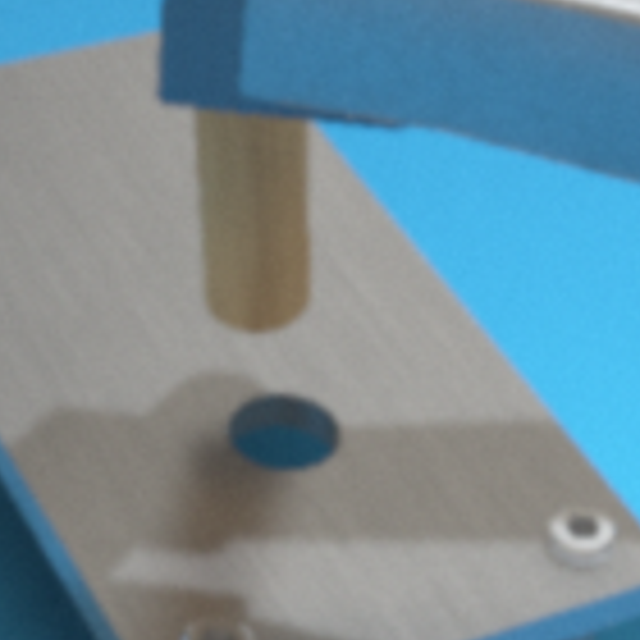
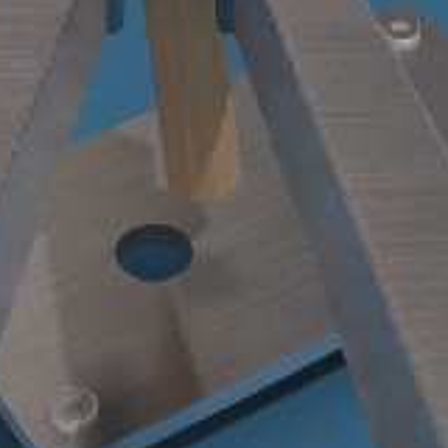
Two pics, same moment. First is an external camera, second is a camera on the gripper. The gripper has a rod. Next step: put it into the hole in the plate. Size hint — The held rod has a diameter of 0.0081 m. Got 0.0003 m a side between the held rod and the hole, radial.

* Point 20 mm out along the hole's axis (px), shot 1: (307, 226)

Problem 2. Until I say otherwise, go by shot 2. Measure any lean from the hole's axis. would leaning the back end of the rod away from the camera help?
no

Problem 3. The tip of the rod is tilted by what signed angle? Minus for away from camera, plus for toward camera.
+5°
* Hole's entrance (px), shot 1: (284, 431)
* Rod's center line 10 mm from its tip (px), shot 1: (254, 206)

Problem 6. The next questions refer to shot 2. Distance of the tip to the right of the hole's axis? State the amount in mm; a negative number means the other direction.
5.5

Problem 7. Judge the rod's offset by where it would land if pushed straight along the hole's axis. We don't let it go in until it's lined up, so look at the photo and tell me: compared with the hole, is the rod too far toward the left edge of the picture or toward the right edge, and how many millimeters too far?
Toward the right edge, 5.5 mm
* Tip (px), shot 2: (204, 182)
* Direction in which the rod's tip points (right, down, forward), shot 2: [0.10, 0.89, 0.44]
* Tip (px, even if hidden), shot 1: (257, 301)

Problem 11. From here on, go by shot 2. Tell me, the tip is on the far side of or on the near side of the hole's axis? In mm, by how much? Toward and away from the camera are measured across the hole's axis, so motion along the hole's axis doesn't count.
3.3 mm to the far side

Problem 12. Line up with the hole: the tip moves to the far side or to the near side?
Near side
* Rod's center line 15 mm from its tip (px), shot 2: (191, 73)
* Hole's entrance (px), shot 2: (154, 252)
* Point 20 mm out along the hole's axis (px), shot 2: (153, 122)
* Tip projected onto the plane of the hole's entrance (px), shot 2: (203, 231)
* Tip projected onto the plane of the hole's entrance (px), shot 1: (250, 378)

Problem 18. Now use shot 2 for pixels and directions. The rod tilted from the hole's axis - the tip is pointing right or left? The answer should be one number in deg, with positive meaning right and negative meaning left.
6

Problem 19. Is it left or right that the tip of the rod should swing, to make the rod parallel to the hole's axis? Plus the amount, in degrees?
6 degrees left

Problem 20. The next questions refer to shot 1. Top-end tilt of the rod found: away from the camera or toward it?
The top end is tilted 6° toward the camera.

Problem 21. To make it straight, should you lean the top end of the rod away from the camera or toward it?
away

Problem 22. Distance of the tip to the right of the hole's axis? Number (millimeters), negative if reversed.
-3.1

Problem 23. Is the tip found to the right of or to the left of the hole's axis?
Left
